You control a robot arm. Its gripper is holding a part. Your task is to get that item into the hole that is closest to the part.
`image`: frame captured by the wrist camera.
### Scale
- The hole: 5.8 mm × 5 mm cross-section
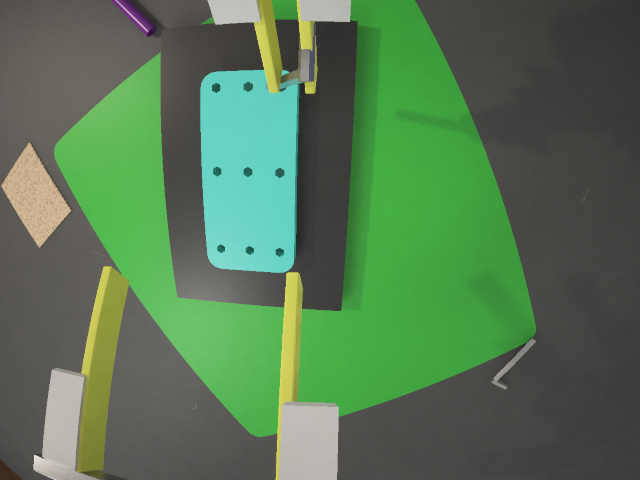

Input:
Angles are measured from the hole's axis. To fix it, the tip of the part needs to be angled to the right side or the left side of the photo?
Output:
It needs to be angled to the right side.
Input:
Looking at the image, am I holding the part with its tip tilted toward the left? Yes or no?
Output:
Yes
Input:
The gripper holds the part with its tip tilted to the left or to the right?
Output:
The tip is tilted to the left.
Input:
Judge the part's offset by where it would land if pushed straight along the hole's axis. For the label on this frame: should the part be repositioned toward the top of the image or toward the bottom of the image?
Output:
Top
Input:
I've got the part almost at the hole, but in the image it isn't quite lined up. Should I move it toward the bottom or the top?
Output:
top
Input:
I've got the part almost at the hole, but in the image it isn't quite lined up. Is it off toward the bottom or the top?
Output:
bottom
